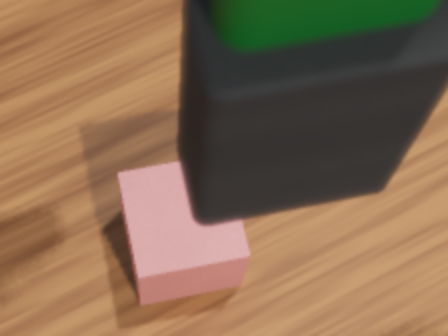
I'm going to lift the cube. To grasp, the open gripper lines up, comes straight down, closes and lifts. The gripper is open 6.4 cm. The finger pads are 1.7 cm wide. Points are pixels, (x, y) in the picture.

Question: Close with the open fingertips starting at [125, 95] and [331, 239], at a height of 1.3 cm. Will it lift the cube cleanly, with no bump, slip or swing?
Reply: No.
